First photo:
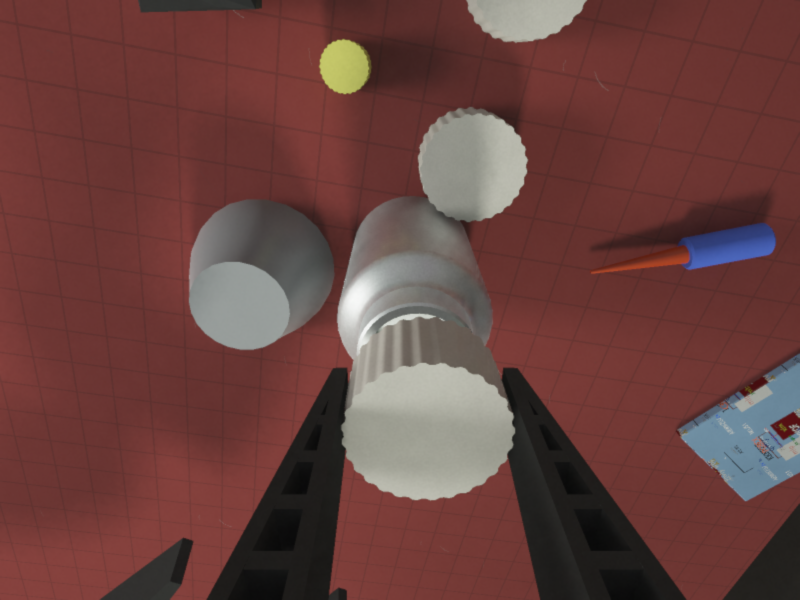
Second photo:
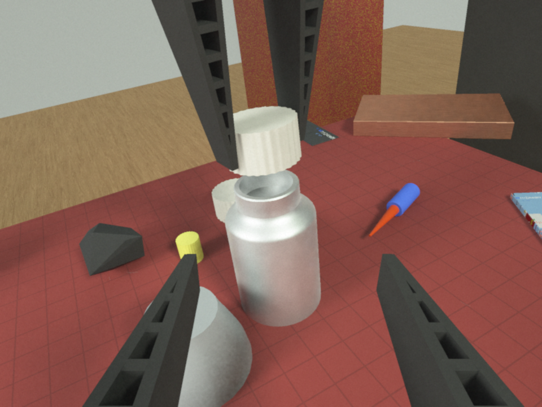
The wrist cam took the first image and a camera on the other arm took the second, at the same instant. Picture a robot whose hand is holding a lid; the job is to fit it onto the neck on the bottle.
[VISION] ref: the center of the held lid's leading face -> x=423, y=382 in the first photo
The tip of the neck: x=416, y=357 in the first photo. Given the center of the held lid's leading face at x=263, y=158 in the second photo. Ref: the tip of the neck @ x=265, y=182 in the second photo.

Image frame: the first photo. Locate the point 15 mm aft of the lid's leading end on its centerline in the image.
x=426, y=411
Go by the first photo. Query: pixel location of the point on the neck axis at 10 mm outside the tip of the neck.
x=417, y=374
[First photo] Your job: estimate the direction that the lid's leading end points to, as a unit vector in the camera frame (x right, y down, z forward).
[0.00, -0.42, 0.91]
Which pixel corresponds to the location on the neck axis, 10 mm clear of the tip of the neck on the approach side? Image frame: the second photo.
x=264, y=169
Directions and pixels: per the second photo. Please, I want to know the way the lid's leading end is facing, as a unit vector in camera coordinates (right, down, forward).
[0.14, 0.86, 0.49]
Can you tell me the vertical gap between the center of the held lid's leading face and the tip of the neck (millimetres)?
16
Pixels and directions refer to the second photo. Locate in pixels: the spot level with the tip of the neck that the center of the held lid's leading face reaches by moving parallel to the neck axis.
x=266, y=181
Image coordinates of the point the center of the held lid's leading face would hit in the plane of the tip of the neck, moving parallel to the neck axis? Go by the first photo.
x=421, y=354
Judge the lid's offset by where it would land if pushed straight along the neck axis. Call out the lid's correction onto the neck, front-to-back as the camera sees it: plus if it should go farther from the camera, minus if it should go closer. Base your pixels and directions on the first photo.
+1 mm
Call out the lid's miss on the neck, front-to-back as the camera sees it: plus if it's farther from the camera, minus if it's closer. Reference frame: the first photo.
-1 mm
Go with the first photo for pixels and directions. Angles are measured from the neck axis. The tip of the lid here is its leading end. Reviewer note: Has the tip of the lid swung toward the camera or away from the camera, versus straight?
The tip has swung 2° away from the camera.
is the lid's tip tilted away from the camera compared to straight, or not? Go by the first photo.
yes
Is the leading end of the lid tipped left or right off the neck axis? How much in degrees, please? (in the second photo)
1° right
